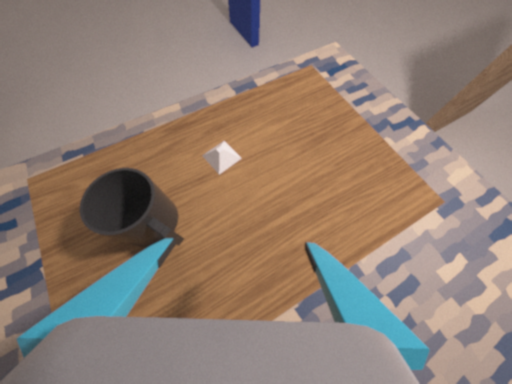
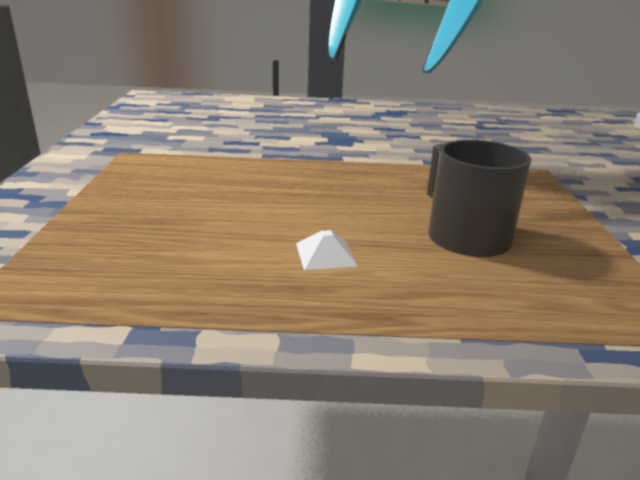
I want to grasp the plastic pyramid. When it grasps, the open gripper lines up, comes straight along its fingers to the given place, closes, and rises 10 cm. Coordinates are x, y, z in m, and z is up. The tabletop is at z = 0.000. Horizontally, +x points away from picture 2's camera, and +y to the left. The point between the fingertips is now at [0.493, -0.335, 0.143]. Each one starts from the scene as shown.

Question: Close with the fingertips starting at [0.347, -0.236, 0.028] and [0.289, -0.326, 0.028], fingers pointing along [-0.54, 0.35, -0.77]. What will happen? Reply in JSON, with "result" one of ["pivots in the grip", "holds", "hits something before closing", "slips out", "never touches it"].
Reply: {"result": "never touches it"}

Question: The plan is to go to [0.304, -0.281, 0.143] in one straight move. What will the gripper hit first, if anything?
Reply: Nothing

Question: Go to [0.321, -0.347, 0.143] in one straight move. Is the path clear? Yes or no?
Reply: Yes

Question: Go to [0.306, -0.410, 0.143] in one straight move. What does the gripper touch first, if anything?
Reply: Nothing
